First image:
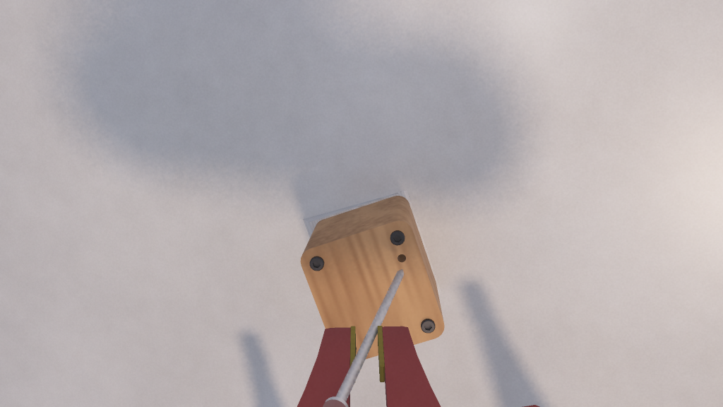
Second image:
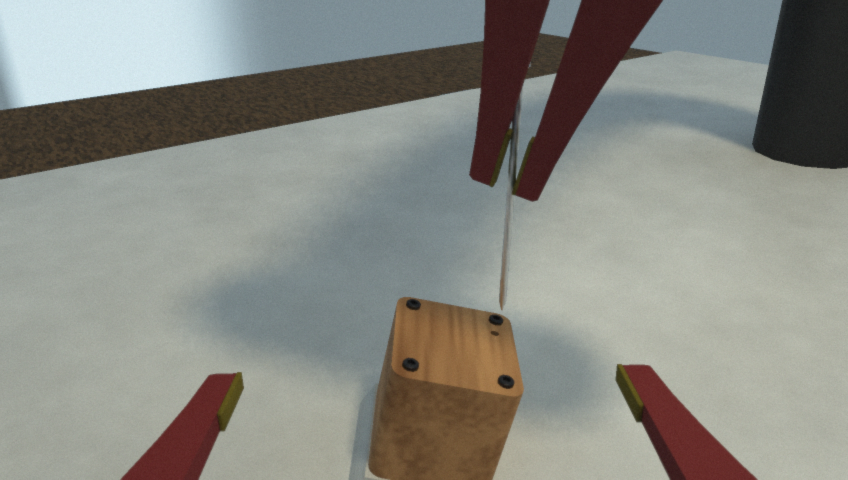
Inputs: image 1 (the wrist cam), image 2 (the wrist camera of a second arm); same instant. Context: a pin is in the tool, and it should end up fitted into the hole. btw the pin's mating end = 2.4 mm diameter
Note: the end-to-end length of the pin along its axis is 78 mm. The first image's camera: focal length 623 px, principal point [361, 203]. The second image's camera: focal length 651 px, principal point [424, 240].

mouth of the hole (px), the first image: [401, 258]
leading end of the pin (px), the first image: [402, 269]
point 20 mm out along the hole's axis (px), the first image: [402, 278]
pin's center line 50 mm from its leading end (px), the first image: [366, 344]
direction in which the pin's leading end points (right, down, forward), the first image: [0.24, -0.27, 0.93]
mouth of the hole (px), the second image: [494, 333]
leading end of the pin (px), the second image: [501, 310]
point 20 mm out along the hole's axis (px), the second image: [510, 281]
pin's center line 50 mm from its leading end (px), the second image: [513, 162]
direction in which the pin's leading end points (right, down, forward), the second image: [-0.01, 0.90, 0.43]
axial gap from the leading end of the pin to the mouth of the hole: 0.010 m
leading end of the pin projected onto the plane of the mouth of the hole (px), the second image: [494, 334]
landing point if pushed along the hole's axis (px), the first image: [401, 260]

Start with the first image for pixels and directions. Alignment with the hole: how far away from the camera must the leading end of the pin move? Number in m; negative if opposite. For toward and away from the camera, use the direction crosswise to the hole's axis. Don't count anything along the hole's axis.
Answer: -0.001

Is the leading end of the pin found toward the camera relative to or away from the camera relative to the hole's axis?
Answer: away

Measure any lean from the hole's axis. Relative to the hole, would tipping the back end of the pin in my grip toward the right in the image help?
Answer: Yes

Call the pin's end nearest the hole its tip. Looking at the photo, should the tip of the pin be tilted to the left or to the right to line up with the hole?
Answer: To the left.

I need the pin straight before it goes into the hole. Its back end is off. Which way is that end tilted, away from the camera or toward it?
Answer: Away from the camera.

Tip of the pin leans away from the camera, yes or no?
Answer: No

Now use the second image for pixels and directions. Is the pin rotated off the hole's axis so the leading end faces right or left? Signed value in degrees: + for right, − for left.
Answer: 11.1

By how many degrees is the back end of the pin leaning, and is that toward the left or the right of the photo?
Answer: 11.1°, toward the left.
